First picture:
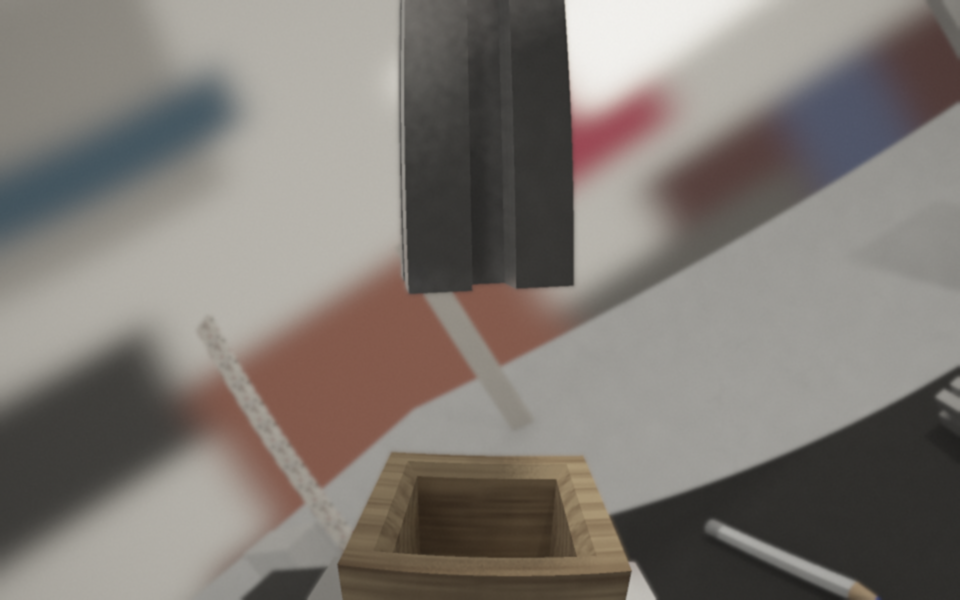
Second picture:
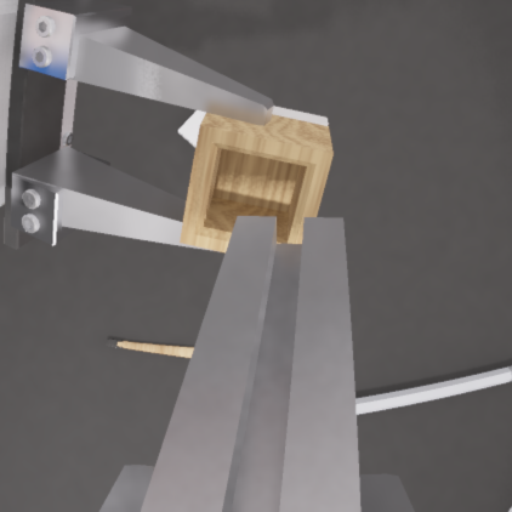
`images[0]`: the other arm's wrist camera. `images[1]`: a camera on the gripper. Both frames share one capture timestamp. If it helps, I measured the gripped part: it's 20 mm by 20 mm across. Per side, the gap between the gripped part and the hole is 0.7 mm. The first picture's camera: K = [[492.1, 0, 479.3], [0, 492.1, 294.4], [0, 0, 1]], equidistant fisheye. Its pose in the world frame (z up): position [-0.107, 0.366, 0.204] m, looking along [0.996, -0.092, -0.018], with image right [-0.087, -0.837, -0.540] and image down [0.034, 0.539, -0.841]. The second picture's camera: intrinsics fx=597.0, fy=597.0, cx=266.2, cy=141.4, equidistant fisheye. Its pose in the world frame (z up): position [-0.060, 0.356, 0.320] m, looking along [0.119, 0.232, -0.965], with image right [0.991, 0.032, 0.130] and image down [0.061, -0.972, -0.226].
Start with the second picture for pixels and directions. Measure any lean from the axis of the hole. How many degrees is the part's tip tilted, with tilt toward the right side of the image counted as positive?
3°

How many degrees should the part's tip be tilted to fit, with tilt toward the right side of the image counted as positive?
-3°

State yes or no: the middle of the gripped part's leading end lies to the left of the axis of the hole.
No

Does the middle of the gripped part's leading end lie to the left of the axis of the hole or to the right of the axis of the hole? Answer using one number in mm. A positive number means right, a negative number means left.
9.1

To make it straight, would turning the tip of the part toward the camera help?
Yes

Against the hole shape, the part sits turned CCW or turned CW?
CCW

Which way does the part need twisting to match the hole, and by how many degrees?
Clockwise, 13°
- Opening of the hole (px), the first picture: [486, 503]
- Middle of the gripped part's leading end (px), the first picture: [477, 280]
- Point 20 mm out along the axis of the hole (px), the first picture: [489, 357]
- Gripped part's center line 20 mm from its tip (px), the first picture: [474, 133]
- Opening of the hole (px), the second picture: [253, 200]
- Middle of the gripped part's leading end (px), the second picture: [290, 263]
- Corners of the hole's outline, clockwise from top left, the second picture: [217, 150], [307, 169], [287, 247], [202, 229]
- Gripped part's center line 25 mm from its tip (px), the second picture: [281, 337]
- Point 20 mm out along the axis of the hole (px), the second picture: [247, 240]
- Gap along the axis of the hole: 28.7 mm
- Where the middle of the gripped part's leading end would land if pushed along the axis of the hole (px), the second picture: [291, 201]
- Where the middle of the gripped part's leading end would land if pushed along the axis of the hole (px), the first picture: [475, 473]
